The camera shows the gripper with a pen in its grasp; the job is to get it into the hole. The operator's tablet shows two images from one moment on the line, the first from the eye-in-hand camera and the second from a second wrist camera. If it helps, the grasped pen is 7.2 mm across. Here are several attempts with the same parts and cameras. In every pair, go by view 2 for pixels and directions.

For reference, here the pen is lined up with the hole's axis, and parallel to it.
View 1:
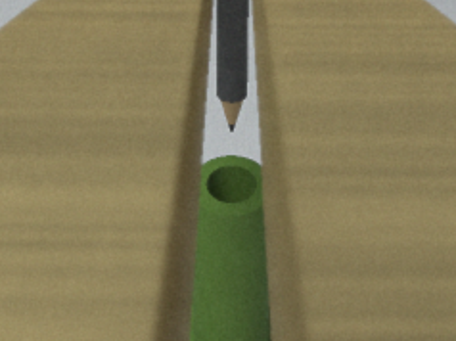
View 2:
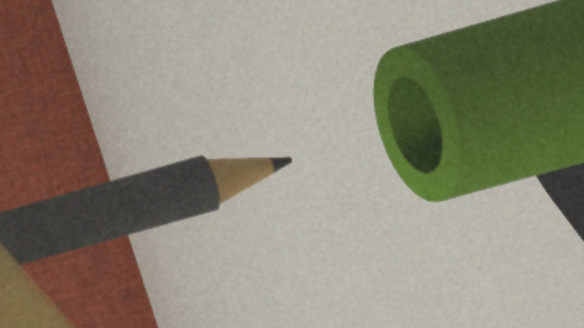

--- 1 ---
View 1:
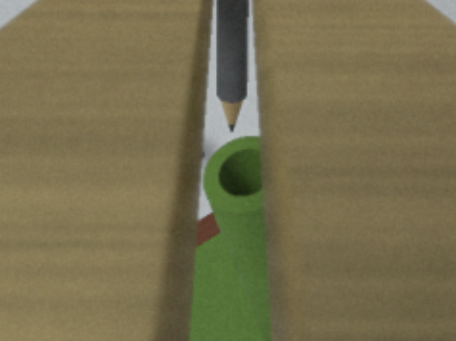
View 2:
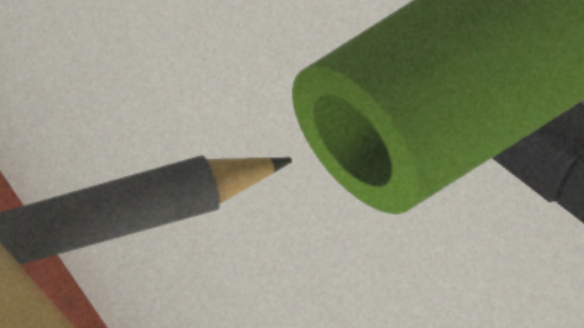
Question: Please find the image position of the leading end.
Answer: (290, 159)

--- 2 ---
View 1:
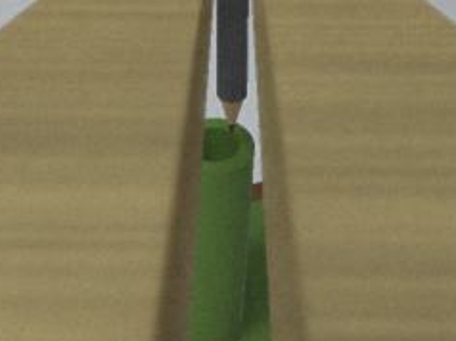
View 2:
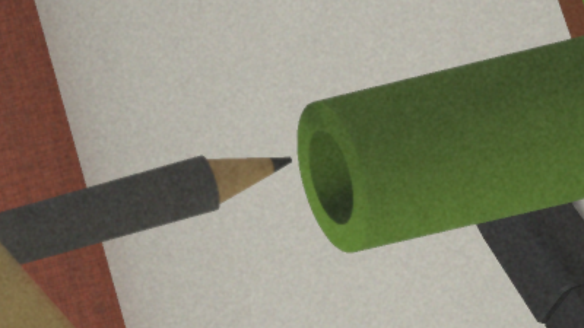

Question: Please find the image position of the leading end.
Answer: (290, 159)

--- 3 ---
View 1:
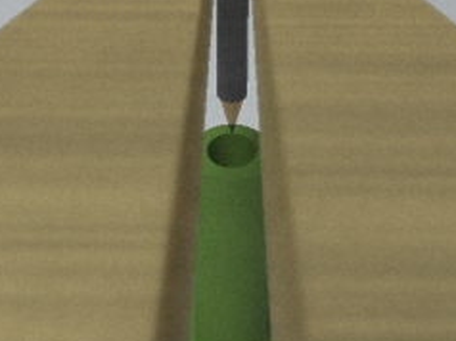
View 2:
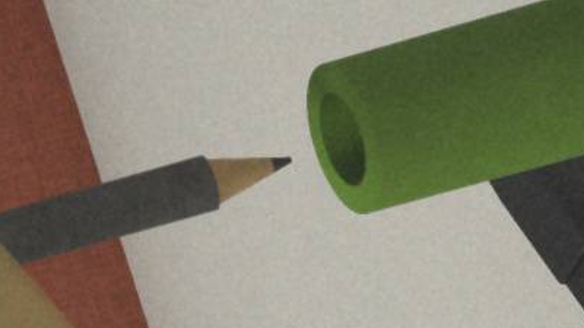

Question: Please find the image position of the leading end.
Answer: (290, 159)

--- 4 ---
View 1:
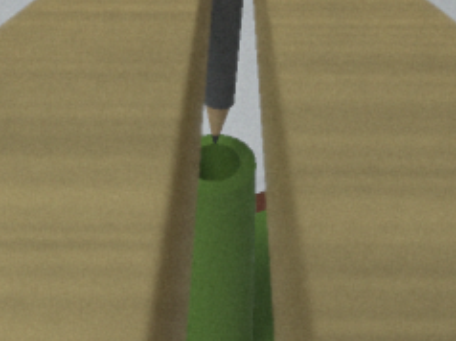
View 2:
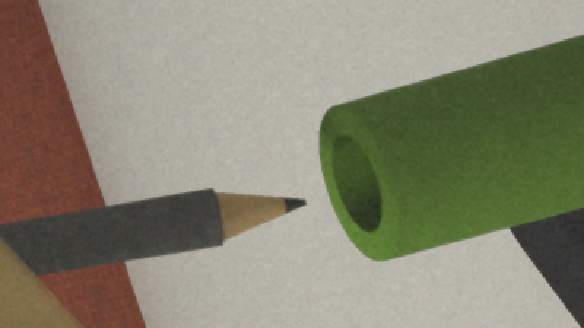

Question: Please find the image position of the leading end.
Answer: (305, 202)
